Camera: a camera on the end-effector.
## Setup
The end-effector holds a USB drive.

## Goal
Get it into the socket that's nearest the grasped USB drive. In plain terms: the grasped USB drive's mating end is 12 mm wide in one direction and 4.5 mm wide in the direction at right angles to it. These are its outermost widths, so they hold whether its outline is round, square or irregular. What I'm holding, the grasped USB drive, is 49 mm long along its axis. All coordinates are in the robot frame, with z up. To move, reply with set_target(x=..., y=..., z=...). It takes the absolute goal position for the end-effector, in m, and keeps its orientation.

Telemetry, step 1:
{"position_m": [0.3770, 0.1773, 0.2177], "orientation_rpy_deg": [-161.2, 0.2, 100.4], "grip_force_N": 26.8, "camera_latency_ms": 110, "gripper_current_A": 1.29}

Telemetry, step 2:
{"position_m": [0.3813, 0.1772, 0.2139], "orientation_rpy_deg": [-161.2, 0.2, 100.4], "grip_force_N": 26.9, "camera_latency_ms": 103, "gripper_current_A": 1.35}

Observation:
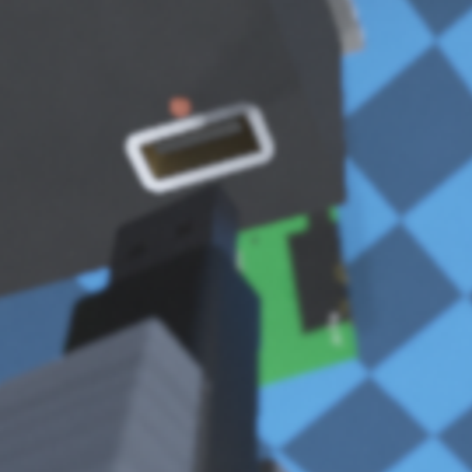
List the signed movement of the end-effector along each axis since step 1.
[0.0043, -0.0001, -0.0038]
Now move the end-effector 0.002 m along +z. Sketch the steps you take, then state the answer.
Now at [0.3813, 0.1772, 0.2139]
Move by [0.0000, 0.0000, 0.0020]
x: 0.3813 + 0.0000 = 0.3813
y: 0.1772 + 0.0000 = 0.1772
z: 0.2139 + 0.0020 = 0.2159
Final answer: set_target(x=0.3813, y=0.1772, z=0.2159)
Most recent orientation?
[-161.2, 0.2, 100.4]
